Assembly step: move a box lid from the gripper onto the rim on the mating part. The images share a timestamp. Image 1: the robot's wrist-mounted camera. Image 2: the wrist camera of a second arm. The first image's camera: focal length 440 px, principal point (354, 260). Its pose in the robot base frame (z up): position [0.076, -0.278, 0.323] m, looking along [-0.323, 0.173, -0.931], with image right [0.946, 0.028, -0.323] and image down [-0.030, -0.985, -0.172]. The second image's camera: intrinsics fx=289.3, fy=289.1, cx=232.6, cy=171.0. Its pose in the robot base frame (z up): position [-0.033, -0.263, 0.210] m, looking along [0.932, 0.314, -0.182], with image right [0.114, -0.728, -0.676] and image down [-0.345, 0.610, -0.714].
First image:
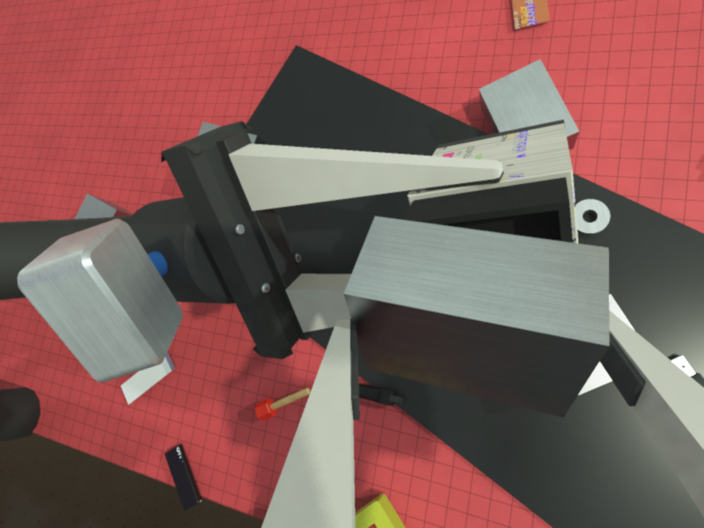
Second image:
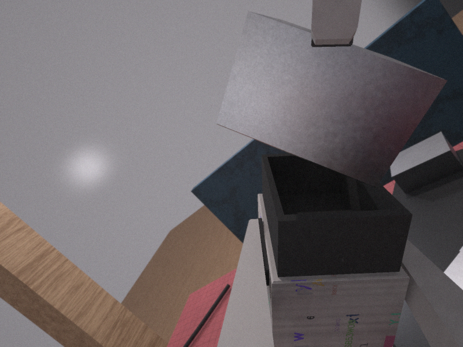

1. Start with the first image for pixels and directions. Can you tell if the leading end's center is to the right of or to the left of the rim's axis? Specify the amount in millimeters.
Left, 2.1 mm

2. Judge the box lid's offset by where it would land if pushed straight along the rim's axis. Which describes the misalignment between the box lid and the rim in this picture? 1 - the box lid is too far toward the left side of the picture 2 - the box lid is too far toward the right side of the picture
1

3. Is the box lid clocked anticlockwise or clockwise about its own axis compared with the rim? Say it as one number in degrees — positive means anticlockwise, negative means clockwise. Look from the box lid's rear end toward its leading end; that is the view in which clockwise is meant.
-16

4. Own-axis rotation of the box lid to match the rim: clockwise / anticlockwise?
Anticlockwise

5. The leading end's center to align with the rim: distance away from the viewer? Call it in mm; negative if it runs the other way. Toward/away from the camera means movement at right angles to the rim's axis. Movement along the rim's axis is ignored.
7.0

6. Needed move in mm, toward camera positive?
-7.0 mm

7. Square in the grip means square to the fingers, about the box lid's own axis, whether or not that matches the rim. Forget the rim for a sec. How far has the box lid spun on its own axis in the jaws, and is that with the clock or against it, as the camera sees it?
6 degrees against the clock

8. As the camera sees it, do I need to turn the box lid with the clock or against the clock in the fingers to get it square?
with

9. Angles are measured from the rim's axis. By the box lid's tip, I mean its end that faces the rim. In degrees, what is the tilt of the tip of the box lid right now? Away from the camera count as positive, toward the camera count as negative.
-21°

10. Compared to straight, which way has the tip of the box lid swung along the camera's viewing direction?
Toward the camera
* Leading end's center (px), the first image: (477, 278)
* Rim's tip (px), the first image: (487, 263)
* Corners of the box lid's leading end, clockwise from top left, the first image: (375, 215), (608, 246), (567, 334), (388, 299)
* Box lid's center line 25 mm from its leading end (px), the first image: (462, 351)
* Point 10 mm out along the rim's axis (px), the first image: (484, 279)
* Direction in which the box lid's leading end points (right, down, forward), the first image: [0.31, -0.77, 0.55]
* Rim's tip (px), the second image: (319, 177)
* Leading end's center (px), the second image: (301, 123)
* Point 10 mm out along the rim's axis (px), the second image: (321, 152)
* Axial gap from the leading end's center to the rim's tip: 21.1 mm
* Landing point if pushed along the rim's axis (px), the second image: (299, 178)
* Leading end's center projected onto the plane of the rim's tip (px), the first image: (484, 245)
